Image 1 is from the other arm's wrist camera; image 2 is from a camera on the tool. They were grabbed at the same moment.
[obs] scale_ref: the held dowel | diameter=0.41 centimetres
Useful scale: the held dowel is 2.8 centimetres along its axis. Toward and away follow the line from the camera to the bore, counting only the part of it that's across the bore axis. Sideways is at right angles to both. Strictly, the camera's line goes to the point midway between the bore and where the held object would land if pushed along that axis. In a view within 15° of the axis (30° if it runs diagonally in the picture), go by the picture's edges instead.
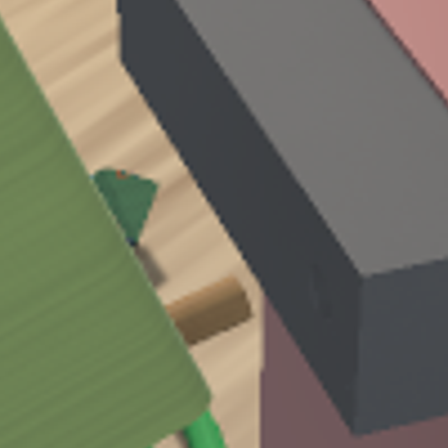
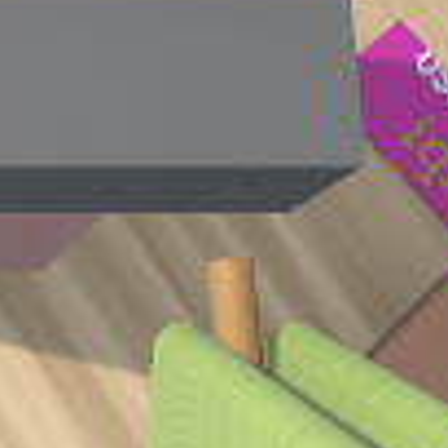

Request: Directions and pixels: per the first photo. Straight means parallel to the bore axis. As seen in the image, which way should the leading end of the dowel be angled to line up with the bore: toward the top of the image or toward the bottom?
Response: bottom
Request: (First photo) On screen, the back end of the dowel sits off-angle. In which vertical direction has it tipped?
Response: Down
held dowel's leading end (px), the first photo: [241, 297]
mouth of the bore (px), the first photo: [319, 292]
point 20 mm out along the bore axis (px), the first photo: [100, 341]
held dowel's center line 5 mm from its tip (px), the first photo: [189, 320]
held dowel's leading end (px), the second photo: [228, 259]
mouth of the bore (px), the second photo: [234, 188]
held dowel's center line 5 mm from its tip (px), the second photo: [234, 313]
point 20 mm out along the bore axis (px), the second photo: [248, 401]
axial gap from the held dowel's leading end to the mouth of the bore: 0.7 cm
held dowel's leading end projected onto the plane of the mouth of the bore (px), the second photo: [224, 186]
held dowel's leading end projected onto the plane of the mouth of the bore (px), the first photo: [314, 281]
